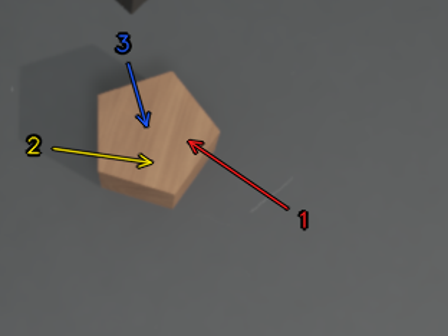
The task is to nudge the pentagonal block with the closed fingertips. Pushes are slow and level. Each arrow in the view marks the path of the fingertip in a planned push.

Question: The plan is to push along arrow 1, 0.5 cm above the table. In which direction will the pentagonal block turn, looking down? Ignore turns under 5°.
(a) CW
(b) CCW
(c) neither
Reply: b
